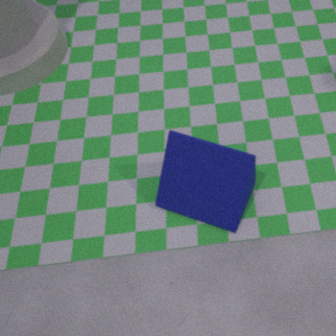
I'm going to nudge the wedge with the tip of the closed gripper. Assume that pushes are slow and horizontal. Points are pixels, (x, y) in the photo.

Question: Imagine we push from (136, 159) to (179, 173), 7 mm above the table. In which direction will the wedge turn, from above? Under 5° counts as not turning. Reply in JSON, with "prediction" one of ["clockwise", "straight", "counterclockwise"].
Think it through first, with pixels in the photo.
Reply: In the photo, it goes mostly right.
The center of mass is at (207, 179). Projected to the push's height, it's at (208, 183).
The push's line passes through the center of mass.
Pushing right, through the center of mass, slides it with almost no turn.
Answer: {"prediction": "straight"}
